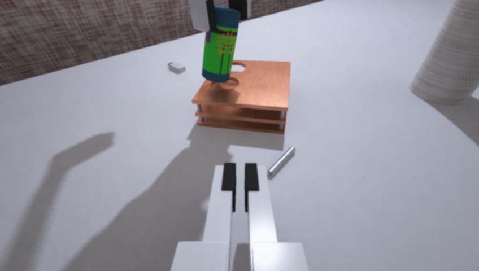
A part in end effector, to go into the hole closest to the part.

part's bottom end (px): (215, 77)
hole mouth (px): (224, 83)
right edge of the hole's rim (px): (239, 82)
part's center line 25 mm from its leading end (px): (218, 58)
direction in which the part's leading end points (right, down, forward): [-0.20, 0.80, 0.57]
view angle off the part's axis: 69.9°
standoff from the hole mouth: 12.2 mm
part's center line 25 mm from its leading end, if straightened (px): (212, 58)
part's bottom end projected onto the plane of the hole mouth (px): (216, 86)
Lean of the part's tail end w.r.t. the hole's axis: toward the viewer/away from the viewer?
away
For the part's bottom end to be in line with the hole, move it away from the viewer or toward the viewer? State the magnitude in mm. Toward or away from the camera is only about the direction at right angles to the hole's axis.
Can't tell exactly from this view: probably between 2.0 mm away and 14.0 mm away. I'd look again from closer, or from another side.
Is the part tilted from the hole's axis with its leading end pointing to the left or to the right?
left
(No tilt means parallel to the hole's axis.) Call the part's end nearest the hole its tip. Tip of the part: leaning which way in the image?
Left
